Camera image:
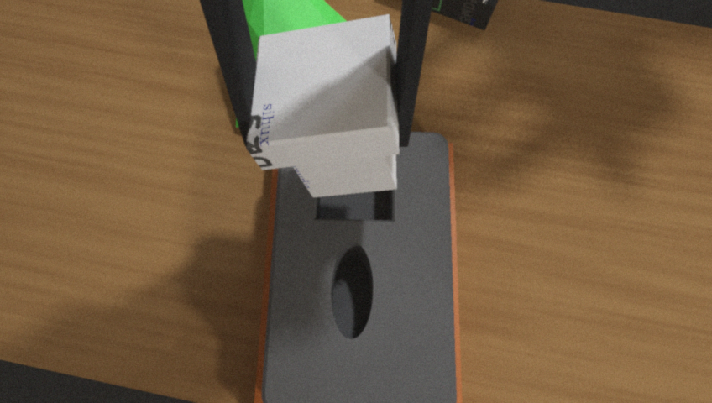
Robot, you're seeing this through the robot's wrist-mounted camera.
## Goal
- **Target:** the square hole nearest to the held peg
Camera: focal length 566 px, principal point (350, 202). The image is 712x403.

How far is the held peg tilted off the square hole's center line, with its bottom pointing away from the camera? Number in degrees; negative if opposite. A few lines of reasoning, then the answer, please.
Bottom at (354, 156)
30 mm back along its center line: (334, 112)
If it were straight, that would be at (355, 121)
The difference has a component of 9.8 px farther from the camera
At about 2.58 px/mm, that's 9.8 / 2.58 = 3.8 mm
Its top leans asin(3.8 / 30) = 7° that way, so its bottom points closer to the camera
Answer: -7
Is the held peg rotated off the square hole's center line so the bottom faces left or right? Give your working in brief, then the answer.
Bottom at (354, 156)
30 mm back along its center line: (334, 112)
If it were straight, that would be at (355, 121)
The difference has a component of 20.5 px left
At about 2.88 px/mm, that's 20.5 / 2.88 = 7.1 mm
Its top leans asin(7.1 / 30) = 14° that way, so its bottom points right
Answer: right
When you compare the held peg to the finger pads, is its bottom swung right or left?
right
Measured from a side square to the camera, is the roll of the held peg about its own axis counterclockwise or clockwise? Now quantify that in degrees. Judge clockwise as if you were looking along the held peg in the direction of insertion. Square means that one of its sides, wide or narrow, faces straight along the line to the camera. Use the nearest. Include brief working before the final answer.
Across its bottom, its midline runs from (315, 161) to (395, 151)
Square to the camera, that would run from (317, 173) to (392, 139)
So it's rolled about 21° clockwise
Answer: 21° clockwise
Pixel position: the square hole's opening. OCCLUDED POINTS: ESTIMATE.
(354, 182)
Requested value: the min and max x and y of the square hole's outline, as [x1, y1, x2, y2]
[315, 147, 392, 219]
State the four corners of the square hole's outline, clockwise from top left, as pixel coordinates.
(319, 147), (392, 149), (392, 219), (315, 217)
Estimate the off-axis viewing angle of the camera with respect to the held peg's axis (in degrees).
34
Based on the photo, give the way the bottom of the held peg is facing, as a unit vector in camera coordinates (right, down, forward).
[0.24, 0.44, 0.87]
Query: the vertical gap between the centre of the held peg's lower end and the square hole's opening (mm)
28.8
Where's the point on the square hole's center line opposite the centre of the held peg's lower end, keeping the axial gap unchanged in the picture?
(355, 156)
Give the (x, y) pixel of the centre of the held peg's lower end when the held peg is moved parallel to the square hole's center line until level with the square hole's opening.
(354, 183)
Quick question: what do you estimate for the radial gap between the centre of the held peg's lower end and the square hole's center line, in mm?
0.2
